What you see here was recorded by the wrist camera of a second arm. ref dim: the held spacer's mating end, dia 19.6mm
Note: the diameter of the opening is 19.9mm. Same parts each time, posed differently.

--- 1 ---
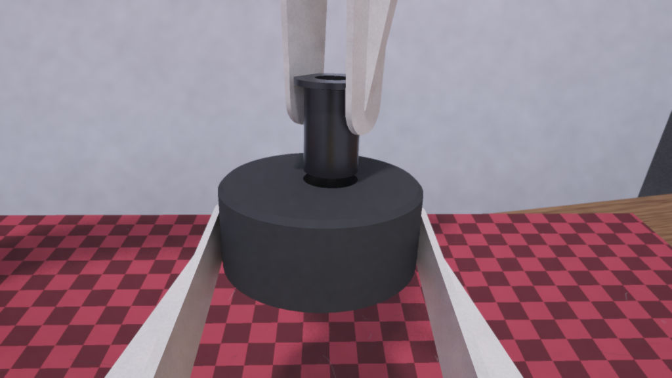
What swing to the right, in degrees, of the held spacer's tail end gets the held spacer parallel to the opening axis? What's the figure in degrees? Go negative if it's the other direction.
0
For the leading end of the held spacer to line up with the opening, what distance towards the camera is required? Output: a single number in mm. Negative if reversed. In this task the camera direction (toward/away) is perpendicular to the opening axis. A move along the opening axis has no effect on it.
0.0
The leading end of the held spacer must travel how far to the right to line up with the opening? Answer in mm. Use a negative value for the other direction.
0.0
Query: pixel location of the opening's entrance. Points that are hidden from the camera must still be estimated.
(330, 178)
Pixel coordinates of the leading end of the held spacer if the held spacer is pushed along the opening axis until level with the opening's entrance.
(330, 178)

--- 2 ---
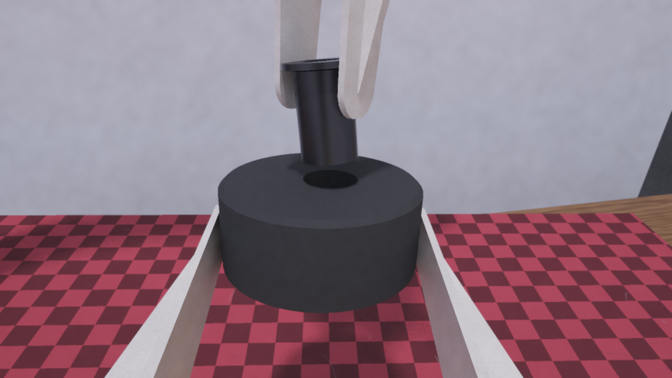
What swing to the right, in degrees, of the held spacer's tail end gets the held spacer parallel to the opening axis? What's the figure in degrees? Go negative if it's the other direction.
6
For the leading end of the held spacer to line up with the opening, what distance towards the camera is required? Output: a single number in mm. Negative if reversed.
-5.4
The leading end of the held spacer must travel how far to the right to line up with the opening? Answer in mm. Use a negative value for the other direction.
0.4
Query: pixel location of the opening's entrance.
(330, 178)
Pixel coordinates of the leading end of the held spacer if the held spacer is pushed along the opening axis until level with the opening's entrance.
(329, 183)

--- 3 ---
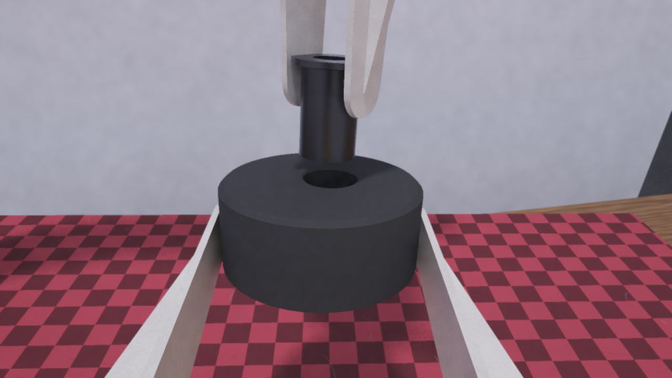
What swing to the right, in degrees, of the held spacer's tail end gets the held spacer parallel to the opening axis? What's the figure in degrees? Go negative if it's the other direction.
-2
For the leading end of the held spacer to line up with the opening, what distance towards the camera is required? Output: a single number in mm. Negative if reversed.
-2.5
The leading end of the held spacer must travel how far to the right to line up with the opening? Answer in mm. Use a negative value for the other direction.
1.5
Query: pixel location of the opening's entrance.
(330, 178)
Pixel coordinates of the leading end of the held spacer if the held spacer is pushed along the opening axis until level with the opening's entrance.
(326, 180)

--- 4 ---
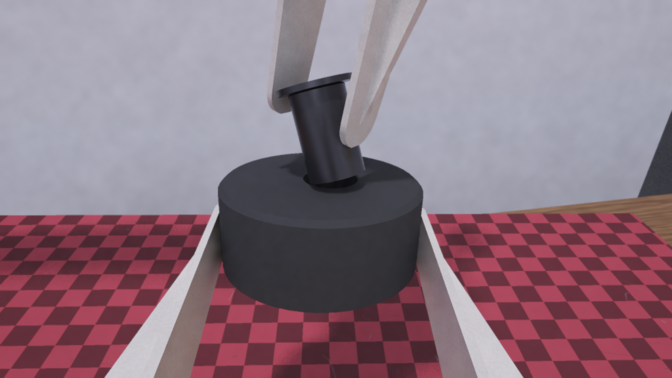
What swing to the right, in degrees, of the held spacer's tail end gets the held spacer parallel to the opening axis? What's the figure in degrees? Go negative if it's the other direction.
15
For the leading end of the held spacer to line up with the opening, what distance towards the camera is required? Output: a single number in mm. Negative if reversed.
-7.2
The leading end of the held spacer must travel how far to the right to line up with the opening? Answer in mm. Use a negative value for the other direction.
-2.4
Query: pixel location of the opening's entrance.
(330, 178)
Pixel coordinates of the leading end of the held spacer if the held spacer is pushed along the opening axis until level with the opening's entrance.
(337, 185)

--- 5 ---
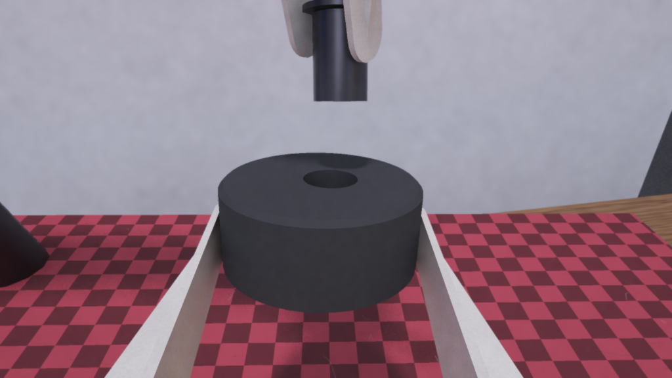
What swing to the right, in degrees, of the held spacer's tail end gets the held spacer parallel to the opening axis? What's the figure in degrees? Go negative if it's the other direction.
2
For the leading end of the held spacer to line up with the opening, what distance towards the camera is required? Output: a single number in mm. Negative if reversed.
9.1
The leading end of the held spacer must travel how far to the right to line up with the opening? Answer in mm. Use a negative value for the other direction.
-2.8
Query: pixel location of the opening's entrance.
(330, 178)
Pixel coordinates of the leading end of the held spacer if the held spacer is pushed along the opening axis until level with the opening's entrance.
(338, 170)

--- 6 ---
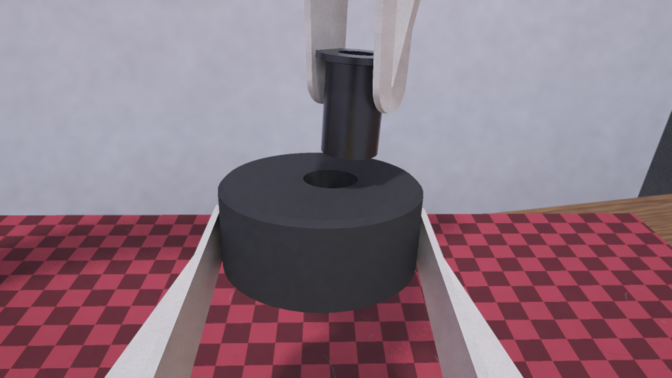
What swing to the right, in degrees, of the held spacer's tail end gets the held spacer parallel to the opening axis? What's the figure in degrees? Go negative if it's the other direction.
-2
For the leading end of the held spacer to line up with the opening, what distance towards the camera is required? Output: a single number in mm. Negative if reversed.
-4.5
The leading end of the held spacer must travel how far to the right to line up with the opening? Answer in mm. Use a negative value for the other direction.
-6.3
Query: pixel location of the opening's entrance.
(330, 178)
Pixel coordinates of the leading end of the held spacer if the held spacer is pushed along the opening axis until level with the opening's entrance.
(347, 183)

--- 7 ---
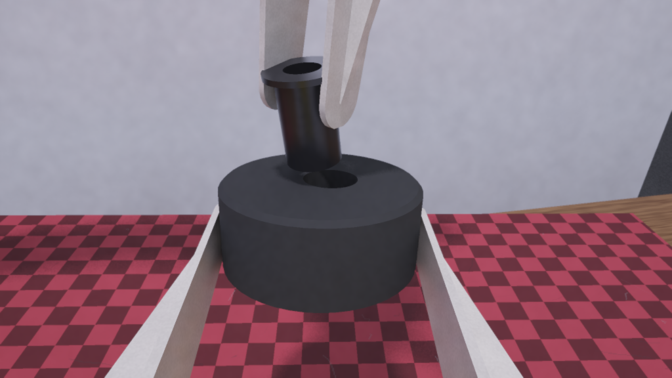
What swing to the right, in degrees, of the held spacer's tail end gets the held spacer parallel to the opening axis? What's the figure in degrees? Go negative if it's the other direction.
7
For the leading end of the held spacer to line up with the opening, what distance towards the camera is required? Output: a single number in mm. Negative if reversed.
-1.0
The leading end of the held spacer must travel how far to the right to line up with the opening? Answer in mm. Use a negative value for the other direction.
6.0
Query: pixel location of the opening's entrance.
(330, 178)
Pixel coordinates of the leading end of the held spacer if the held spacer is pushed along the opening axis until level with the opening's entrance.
(314, 179)

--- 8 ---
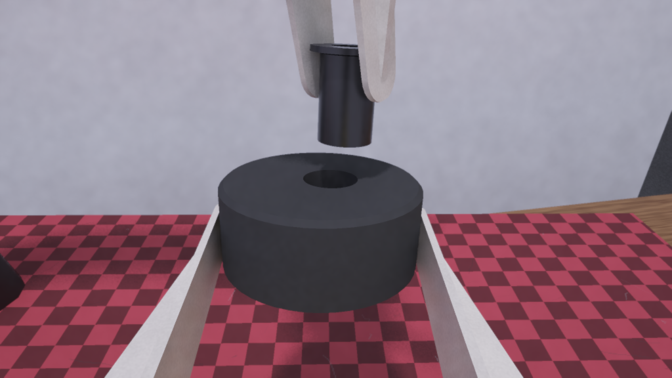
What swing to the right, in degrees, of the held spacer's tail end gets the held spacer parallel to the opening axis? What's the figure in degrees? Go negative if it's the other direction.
-1
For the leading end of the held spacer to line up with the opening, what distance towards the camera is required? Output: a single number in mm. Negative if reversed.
3.4
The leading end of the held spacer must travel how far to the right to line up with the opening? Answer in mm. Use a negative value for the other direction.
-4.6
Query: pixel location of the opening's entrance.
(330, 178)
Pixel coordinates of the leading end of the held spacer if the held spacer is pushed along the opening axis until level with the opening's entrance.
(343, 175)
